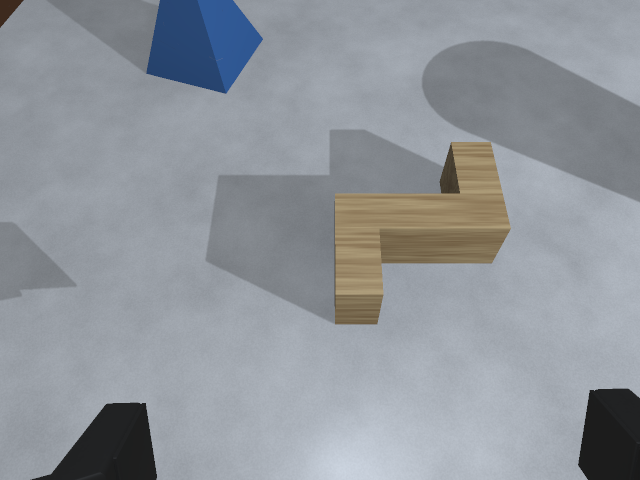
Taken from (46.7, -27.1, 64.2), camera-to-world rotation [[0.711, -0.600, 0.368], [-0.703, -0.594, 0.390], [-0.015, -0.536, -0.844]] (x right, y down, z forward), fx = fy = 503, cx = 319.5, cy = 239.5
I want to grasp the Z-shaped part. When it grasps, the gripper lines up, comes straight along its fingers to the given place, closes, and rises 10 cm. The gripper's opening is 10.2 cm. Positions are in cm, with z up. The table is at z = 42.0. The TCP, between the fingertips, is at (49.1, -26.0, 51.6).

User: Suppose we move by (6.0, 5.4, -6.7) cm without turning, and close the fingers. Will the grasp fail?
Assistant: No
